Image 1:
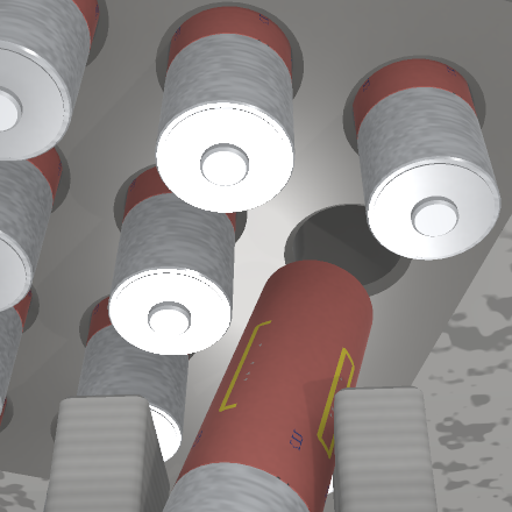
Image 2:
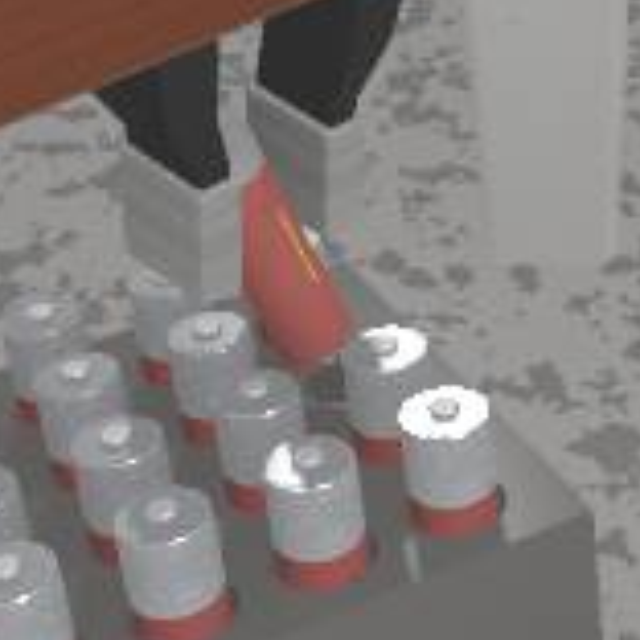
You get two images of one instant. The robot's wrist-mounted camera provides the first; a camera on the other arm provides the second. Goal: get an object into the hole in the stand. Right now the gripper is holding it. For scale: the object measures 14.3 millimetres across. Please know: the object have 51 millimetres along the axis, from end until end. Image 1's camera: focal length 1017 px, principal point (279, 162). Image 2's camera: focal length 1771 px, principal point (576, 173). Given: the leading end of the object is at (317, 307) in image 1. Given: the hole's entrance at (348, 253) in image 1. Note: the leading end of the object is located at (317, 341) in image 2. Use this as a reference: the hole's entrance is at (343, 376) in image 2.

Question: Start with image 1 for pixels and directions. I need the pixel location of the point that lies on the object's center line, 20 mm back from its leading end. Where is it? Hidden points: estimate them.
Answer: (280, 409)

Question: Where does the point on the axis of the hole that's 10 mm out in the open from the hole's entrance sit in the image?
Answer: (353, 307)

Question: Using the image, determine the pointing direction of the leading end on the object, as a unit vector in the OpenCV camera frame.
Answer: [0.23, -0.43, 0.87]

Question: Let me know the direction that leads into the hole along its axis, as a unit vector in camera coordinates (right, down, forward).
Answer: [-0.01, -0.60, 0.80]

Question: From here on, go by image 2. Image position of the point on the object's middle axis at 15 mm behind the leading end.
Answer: (281, 275)

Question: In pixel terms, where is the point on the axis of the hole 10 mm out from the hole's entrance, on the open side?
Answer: (336, 329)

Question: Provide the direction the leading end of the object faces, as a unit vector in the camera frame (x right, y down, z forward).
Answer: [0.35, 0.81, 0.46]

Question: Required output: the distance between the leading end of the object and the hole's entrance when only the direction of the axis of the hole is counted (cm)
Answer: 0.99 cm

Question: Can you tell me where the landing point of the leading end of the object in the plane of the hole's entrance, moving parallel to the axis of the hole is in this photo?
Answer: (324, 387)

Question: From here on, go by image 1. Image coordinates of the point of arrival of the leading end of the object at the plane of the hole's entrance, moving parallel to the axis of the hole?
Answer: (314, 254)

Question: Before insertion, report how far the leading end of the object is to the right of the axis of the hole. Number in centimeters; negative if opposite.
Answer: -0.46

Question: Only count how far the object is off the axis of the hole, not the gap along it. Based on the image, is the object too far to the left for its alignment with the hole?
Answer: Yes

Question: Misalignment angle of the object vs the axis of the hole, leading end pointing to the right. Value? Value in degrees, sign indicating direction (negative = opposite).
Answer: 12.8

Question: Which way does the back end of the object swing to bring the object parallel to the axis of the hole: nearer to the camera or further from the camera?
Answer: Further

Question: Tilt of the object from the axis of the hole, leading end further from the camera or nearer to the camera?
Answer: Further
